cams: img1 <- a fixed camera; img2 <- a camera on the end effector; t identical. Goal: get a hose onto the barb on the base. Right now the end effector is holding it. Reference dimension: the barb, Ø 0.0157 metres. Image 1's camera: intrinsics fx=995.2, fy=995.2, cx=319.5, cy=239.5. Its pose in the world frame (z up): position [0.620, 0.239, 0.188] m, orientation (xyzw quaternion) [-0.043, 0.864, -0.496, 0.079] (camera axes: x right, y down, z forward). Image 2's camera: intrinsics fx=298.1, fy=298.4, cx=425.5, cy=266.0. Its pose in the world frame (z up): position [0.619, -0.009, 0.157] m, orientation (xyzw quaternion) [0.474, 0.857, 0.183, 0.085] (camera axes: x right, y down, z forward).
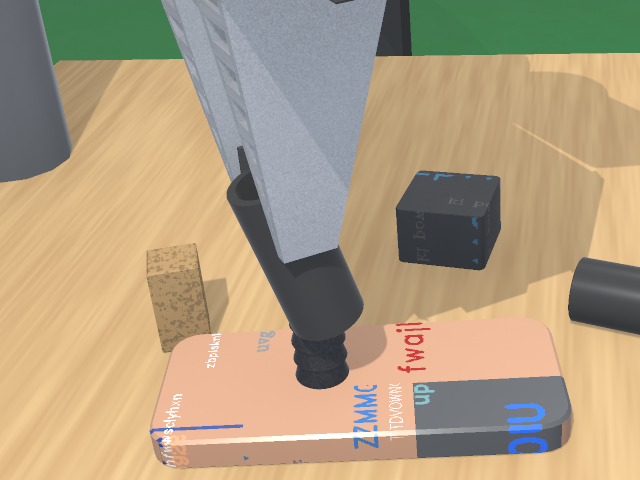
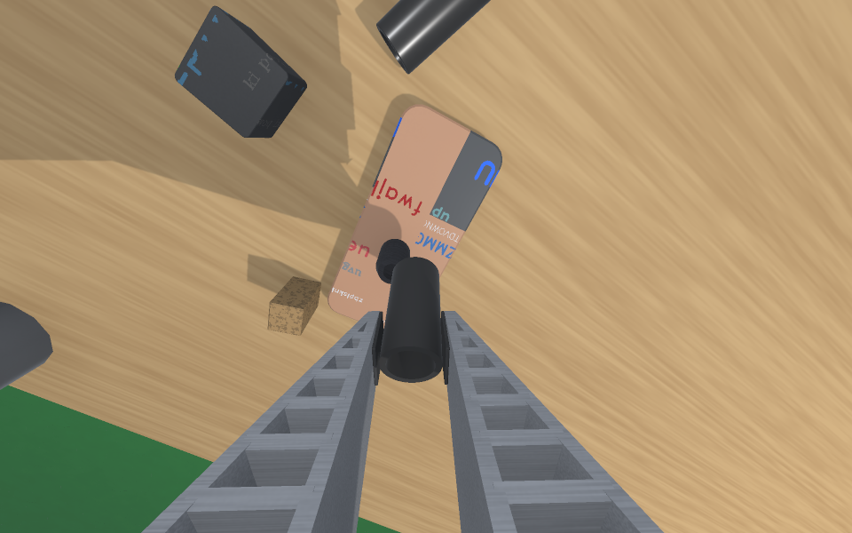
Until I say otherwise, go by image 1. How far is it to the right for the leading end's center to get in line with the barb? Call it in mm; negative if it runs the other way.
-3.4
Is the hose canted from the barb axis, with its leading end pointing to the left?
No
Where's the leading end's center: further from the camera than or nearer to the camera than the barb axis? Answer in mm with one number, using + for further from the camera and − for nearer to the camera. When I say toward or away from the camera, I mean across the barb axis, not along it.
-10.4
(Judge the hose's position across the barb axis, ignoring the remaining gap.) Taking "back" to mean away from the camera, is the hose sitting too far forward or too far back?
too far forward
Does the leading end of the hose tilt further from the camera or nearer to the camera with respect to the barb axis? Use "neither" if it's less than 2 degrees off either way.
Further
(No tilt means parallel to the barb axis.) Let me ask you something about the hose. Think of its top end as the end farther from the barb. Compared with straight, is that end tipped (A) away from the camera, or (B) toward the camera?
B
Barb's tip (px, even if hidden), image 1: (314, 304)
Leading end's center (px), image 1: (328, 315)
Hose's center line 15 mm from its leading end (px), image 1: (308, 273)
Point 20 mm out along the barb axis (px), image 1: (307, 243)
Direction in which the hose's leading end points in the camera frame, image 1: [0.35, 0.77, 0.53]
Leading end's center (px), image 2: (415, 275)
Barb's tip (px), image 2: (391, 271)
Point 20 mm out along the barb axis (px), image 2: (387, 293)
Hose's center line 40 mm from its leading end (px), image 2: (411, 352)
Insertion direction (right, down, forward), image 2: [-0.03, -0.39, 0.92]
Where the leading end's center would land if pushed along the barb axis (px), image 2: (415, 272)
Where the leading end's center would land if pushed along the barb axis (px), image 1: (329, 323)
